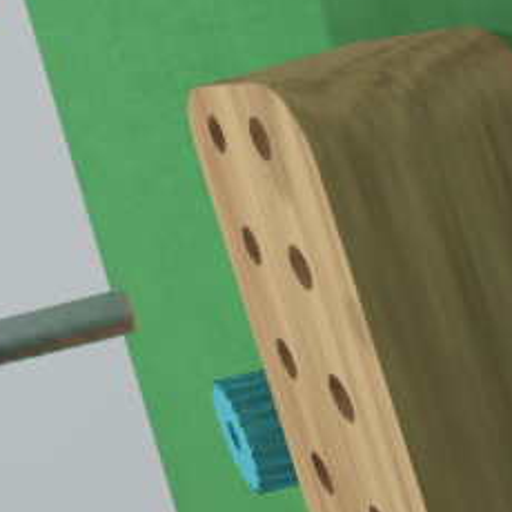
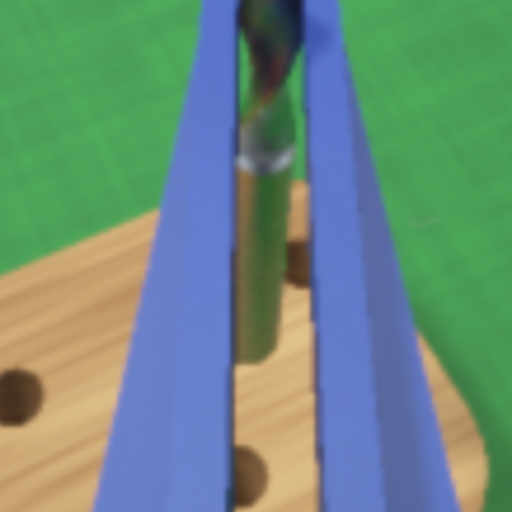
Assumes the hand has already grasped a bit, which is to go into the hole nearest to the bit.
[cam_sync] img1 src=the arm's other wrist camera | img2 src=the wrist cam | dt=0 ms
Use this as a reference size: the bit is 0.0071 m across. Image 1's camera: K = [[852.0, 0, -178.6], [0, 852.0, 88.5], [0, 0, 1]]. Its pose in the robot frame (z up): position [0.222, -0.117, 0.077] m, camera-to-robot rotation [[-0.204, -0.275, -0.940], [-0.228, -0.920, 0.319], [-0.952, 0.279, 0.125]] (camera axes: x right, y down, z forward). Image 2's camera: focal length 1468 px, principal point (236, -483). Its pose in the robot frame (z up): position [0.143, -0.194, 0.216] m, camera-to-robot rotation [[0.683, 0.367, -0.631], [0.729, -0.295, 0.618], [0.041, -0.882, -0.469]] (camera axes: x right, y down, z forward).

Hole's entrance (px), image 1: (300, 267)
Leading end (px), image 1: (130, 309)
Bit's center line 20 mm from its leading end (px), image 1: (8, 340)
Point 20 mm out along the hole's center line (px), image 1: (172, 299)
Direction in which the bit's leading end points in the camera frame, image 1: [0.95, -0.28, -0.13]
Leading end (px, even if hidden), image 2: (247, 338)
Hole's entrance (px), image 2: (238, 476)
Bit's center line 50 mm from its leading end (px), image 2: (269, 15)
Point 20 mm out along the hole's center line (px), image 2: (245, 375)
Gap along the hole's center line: 26.7 mm
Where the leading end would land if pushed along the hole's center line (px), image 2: (238, 476)
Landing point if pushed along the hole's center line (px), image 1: (300, 267)
